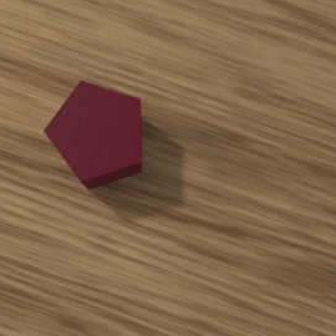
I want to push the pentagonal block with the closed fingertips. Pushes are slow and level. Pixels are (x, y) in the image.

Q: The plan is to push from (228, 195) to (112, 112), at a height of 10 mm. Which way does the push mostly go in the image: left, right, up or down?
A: left

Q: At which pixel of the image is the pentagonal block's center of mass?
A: (100, 138)

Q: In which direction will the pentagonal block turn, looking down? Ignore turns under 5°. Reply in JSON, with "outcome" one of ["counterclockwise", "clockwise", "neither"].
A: {"outcome": "counterclockwise"}
